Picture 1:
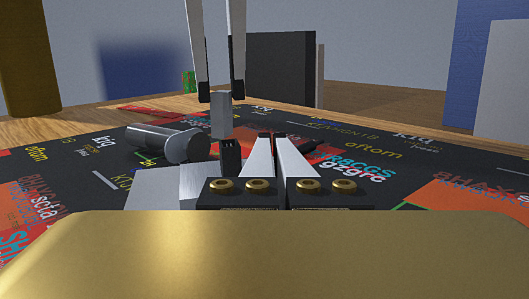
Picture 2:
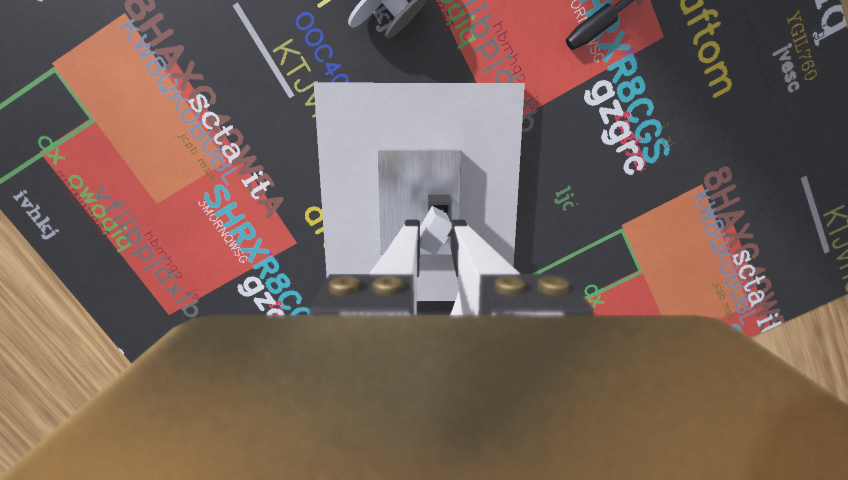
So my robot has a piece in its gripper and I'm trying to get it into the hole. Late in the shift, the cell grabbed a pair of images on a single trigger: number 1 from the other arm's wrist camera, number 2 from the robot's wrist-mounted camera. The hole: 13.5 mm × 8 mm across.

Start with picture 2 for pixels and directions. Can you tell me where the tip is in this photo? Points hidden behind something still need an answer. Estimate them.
(432, 222)
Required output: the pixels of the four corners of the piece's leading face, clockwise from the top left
(432, 205), (446, 213), (432, 238), (417, 230)
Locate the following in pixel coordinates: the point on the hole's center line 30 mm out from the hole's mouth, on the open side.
(442, 237)
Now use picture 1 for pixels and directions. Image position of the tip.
(222, 135)
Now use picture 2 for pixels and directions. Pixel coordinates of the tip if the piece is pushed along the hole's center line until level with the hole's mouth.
(432, 219)
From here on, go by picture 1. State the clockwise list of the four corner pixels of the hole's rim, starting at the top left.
(220, 140), (234, 139), (238, 145), (223, 147)
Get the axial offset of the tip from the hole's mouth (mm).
4.5
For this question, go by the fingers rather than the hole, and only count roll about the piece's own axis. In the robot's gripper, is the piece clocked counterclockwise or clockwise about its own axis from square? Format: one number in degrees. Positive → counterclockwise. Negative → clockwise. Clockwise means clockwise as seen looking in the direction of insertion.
-29.4
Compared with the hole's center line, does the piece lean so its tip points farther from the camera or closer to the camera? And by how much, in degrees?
1.5° closer
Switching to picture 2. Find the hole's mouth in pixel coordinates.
(439, 219)
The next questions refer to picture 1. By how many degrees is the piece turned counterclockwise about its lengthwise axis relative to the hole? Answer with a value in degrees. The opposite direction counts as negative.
-29.4
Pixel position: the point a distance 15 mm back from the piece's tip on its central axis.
(221, 109)
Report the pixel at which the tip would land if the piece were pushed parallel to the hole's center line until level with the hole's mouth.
(223, 143)
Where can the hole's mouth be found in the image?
(229, 143)
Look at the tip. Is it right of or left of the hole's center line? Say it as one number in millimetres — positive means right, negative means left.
-3.5
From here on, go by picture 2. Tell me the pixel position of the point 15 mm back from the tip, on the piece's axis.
(434, 229)
